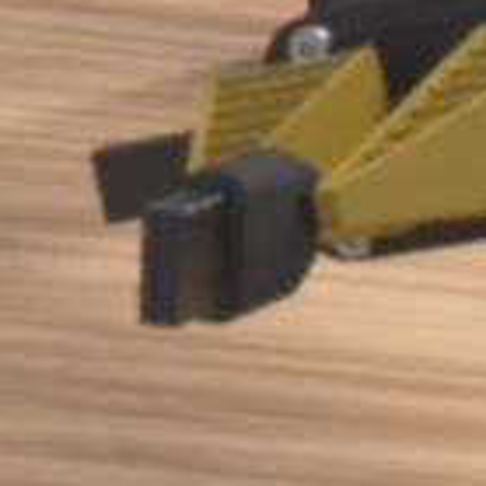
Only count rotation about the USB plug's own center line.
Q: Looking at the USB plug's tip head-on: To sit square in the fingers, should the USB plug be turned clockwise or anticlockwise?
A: anticlockwise
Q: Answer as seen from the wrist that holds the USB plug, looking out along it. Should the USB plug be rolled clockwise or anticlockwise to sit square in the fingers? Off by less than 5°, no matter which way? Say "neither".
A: clockwise
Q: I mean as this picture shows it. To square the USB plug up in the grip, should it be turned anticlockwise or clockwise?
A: anticlockwise
